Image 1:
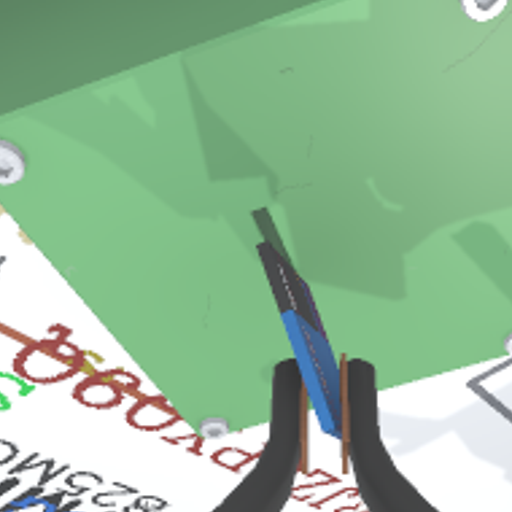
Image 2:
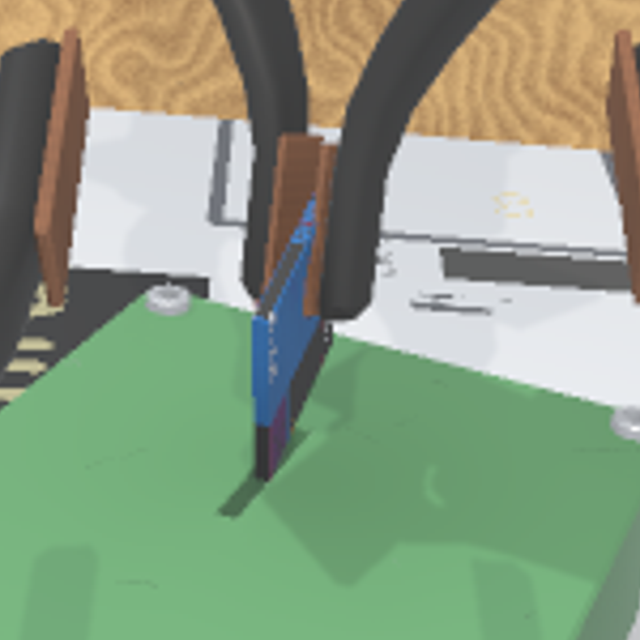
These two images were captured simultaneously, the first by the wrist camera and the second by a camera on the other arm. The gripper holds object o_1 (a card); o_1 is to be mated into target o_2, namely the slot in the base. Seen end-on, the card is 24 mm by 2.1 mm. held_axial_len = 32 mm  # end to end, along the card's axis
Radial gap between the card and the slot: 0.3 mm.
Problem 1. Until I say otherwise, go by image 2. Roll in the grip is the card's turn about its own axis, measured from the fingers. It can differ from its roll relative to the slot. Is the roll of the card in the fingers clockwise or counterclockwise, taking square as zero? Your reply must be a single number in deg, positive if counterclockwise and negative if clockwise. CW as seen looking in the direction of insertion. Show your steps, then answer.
Across its leading end, its midline runs from (286,408) to (301,412)
Square in the fingers, that would run from (287,406) to (300,414)
So it's rolled about 15° counterclockwise
=> 15
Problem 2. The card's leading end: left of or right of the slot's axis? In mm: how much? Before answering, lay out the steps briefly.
Leading end at (294,410), slot at (265,469)
Gap along the axis ≈ 6.7 mm
Pushed straight in, it lands at (290,454)
Its miss has a component of 23.3 px right
Scale that way ≈ 7.64 px/mm
Offset = 23.3 / 7.64 = 3.0 mm
=> right, 3.0 mm
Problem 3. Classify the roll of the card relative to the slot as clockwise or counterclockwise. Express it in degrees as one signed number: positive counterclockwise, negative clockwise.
4
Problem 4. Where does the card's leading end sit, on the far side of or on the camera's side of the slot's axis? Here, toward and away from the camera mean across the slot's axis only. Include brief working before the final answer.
Image 2: leading end at (294,410), slot at (265,469)
Image 1: leading end at (284,266), slot at (282,260)
Let g be the gap along the axis, d the offset away from image 2's camera, and s the offset to the right in image 2
s ≈ 3.0 mm
In image 2 it looks 7.9 mm out along the axis: 0.85 g + 0.52 d = 7.9
In image 1 it looks 1.0 mm out along the axis: 0.71 g - 0.59 d - 0.39 s = 1.0
Solving: g = 6.6 mm, d = 4.3 mm
=> far side
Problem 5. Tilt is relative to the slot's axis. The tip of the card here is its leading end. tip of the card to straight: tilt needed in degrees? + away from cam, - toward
-23°
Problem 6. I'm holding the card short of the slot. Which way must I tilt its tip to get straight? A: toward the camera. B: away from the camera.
A
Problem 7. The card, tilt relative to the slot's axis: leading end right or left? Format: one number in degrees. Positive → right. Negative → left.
3
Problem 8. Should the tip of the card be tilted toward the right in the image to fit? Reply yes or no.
no
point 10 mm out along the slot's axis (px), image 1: (288,302)
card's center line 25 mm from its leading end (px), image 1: (332,400)
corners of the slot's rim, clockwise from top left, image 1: (250,212), (266,207), (309,301), (296,305)
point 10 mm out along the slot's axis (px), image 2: (271,402)
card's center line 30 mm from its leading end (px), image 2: (296,256)
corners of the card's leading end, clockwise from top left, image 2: (317,341), (332,345), (269,483), (253,478)
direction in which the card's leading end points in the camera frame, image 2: [-0.07, 0.61, 0.79]
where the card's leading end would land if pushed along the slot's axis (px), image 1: (279,238)
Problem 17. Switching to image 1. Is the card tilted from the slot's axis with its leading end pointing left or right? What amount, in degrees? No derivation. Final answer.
left, 10°
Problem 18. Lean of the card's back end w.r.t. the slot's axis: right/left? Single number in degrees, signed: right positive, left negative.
10
